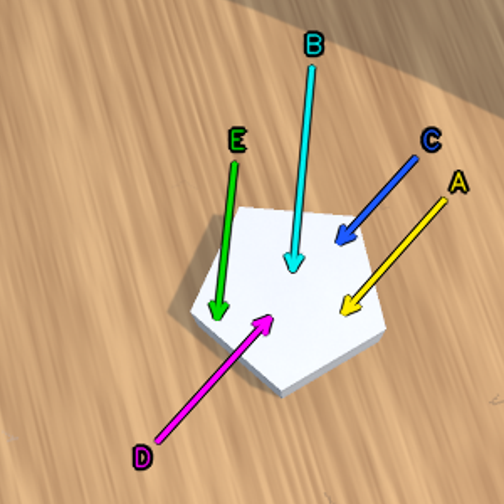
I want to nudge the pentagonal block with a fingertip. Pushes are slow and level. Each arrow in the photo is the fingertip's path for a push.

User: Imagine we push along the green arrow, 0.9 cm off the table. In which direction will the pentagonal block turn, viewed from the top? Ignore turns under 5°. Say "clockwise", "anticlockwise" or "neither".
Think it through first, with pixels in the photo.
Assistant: The push goes from [234, 163] to [217, 317].
In the photo, it goes mostly down.
The center of mass is at [290, 297].
The push's line passes left of the center of mass.
Pushing down, left of the center of mass, turns it counterclockwise.
Answer: anticlockwise
